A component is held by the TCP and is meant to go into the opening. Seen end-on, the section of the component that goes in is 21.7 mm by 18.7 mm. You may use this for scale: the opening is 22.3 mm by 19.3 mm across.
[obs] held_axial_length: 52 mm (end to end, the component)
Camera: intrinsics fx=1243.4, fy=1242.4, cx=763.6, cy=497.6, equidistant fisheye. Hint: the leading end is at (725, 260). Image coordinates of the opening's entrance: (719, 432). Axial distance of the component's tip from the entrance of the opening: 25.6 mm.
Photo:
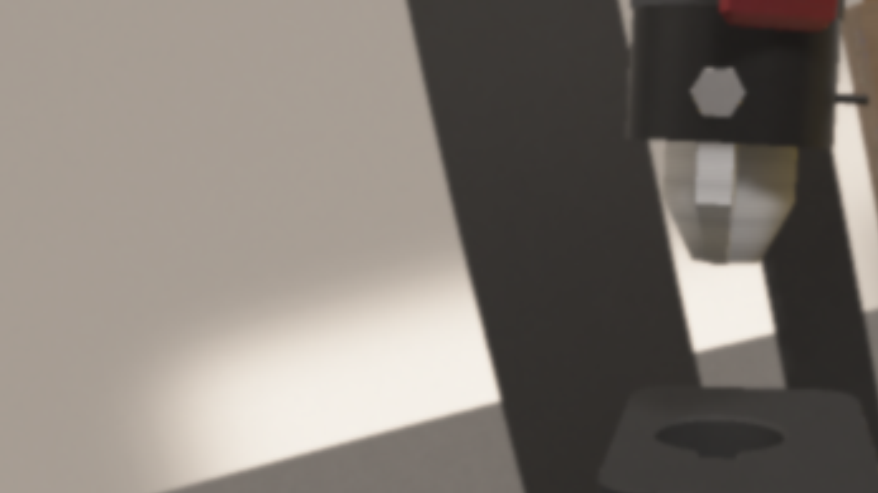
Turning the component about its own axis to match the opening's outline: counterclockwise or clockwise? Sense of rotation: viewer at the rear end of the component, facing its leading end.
counterclockwise
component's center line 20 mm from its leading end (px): (732, 121)
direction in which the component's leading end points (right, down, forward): [-0.06, 0.96, 0.29]
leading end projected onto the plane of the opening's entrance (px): (720, 432)
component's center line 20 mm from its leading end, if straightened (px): (729, 121)
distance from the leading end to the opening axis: 0.2 mm
